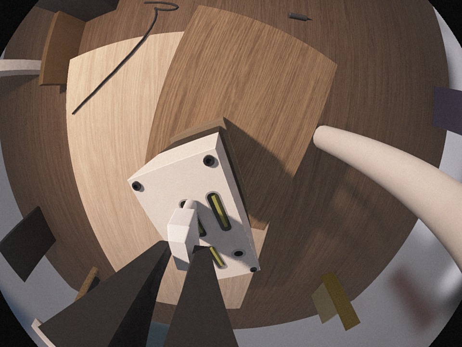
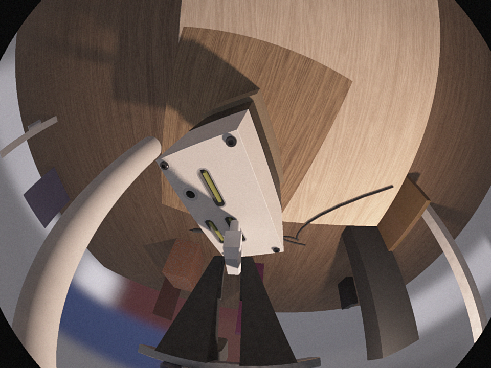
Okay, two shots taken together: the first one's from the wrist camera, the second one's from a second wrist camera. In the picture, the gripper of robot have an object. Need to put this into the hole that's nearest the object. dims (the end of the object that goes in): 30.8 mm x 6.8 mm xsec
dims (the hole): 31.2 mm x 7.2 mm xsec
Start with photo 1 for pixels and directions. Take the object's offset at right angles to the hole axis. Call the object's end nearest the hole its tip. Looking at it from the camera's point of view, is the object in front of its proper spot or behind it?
front
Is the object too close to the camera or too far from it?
Too close
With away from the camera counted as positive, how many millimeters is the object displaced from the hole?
-2 mm
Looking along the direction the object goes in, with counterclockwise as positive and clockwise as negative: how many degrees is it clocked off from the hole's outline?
-20°
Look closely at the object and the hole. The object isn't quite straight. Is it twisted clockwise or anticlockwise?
clockwise
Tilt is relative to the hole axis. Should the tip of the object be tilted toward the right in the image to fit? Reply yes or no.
no
